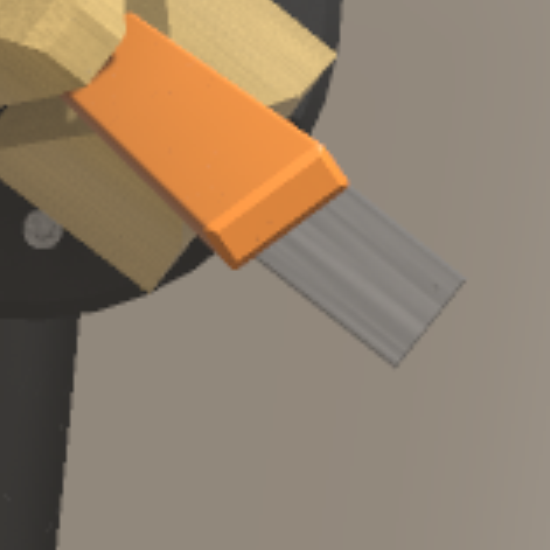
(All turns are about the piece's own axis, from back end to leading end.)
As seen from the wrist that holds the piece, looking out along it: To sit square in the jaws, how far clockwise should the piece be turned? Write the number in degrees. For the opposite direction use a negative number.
+16

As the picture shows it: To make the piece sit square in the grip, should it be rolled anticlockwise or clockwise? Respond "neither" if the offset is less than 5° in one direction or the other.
anticlockwise

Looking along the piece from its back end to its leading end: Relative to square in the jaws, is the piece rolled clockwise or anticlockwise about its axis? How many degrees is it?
16° anticlockwise

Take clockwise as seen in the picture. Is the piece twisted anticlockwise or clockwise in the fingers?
clockwise
